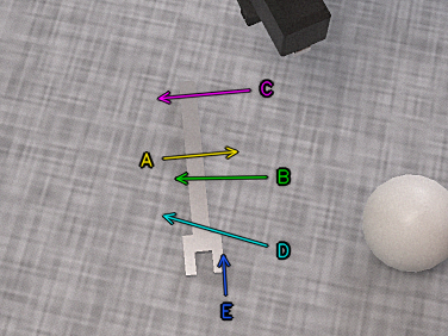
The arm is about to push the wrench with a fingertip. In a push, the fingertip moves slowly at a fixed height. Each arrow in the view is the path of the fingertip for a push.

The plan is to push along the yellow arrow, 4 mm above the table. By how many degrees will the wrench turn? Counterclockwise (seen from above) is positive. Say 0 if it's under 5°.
-35
